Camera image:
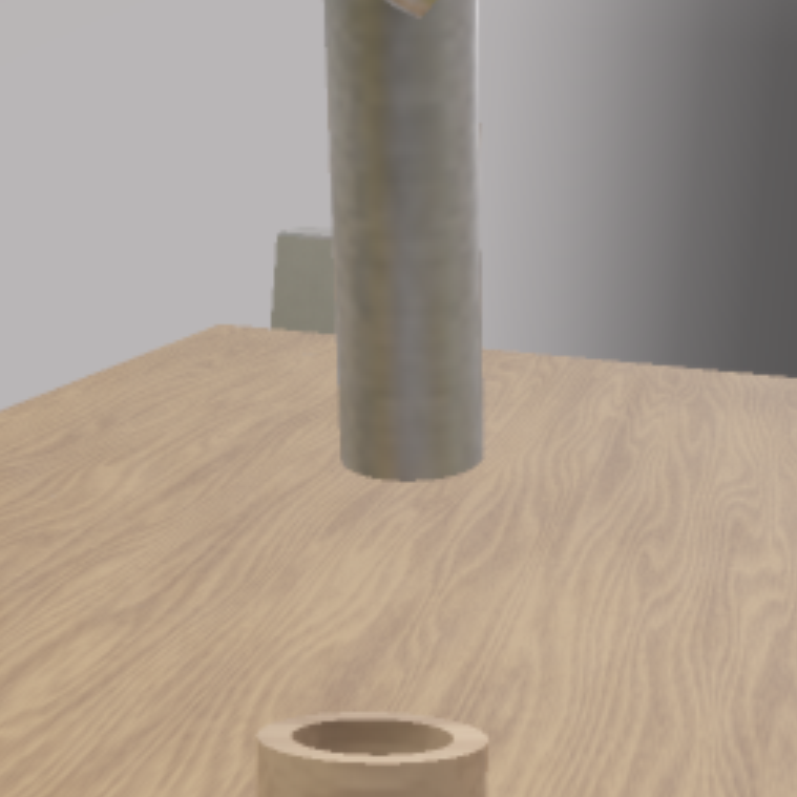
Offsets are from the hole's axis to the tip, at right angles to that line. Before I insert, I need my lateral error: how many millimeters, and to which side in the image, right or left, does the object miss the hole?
2.4 mm, right

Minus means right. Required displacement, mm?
2.4 mm

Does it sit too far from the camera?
Yes.

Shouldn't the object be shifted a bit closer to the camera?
Yes

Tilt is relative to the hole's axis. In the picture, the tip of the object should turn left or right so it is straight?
left

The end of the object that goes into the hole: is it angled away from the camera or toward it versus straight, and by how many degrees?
Away from the camera, 13°

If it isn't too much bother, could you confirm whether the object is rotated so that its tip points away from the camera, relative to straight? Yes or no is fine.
Yes

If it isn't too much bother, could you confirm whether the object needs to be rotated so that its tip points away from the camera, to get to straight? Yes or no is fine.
No
